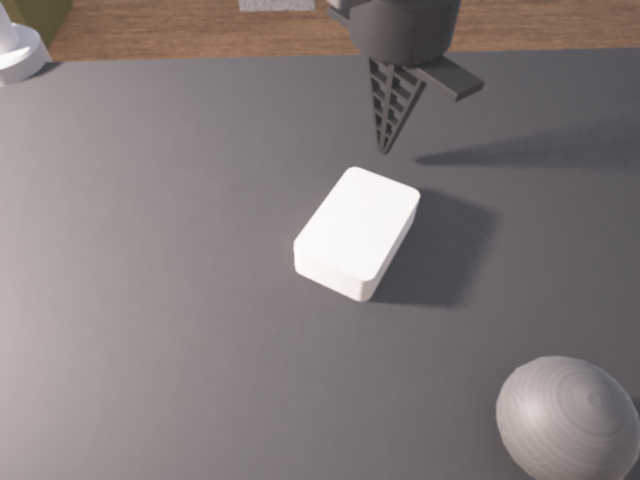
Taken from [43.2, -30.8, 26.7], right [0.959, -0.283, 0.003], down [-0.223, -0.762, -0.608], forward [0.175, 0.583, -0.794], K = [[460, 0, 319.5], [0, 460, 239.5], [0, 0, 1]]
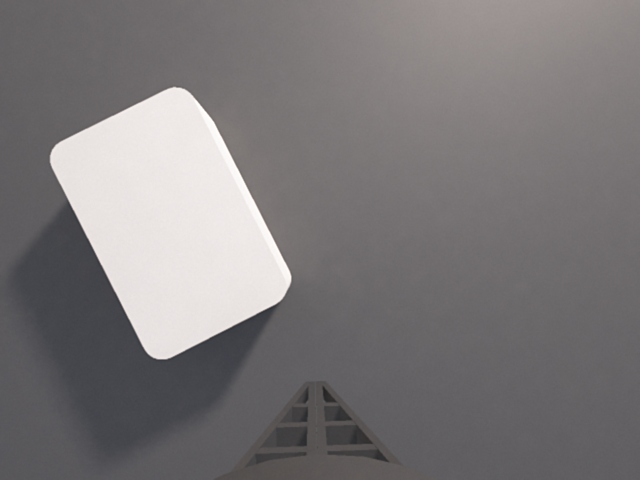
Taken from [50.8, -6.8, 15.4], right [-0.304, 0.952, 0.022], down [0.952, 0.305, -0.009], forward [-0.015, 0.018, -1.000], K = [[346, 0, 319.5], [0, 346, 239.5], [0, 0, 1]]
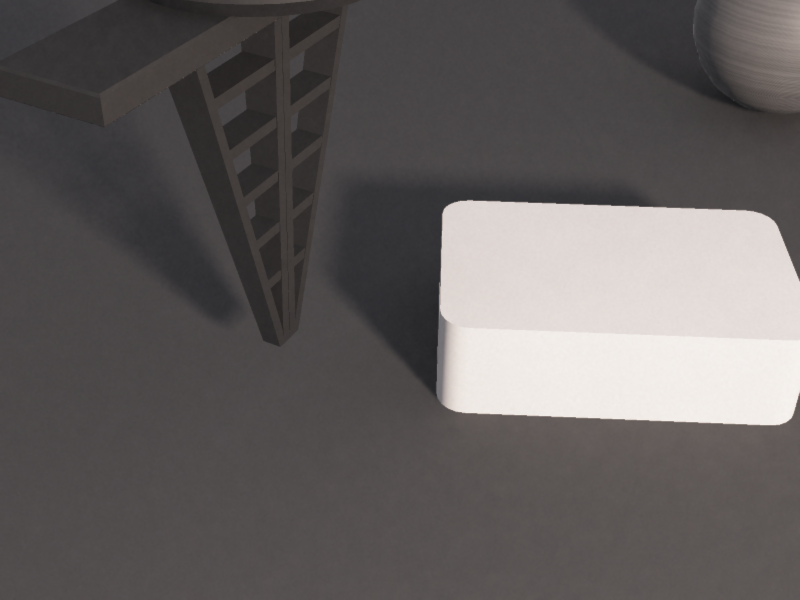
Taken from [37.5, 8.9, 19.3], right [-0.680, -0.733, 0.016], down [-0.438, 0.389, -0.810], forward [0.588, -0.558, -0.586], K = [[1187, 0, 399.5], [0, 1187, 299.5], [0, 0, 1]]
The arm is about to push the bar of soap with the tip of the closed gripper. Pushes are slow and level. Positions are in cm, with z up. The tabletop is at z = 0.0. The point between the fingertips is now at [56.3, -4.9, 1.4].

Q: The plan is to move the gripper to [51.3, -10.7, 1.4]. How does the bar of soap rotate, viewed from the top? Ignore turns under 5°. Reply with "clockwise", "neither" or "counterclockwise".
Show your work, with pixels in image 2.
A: The push goes from [315, 387] to [217, 227].
In image 2, it goes mostly up.
The center of mass is at [182, 224].
The push's line passes right of the center of mass.
Pushing up, right of the center of mass, turns it counterclockwise.
Answer: counterclockwise
